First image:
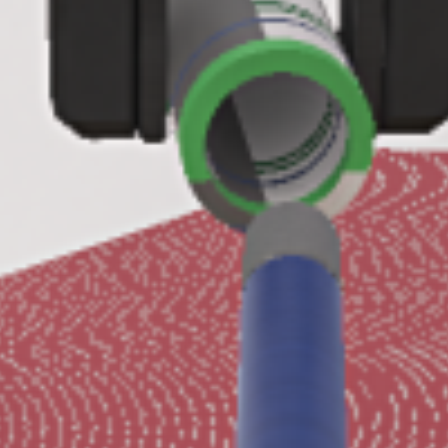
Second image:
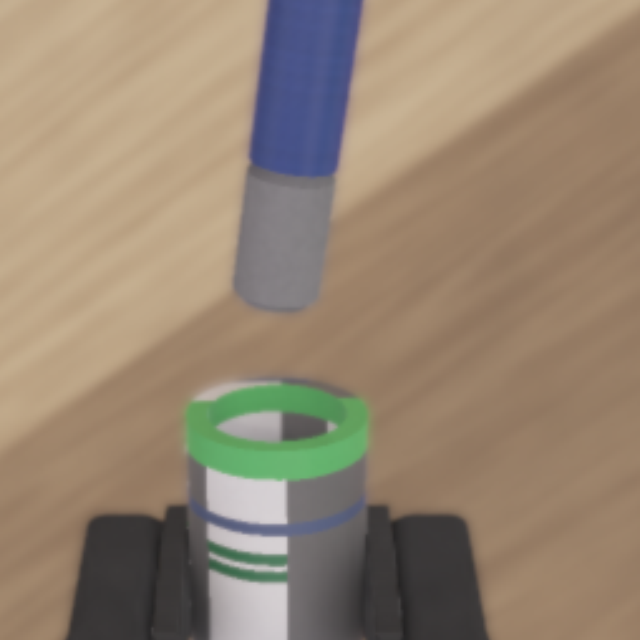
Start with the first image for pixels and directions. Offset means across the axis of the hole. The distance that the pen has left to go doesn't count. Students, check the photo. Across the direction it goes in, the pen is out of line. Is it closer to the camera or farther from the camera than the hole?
Farther

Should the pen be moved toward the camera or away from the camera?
toward the camera

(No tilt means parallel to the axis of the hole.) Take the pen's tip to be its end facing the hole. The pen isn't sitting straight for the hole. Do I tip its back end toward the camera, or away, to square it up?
Away

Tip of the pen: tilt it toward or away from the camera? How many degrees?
Toward, 3°

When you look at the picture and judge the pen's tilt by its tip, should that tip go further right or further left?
The tip should go further left.
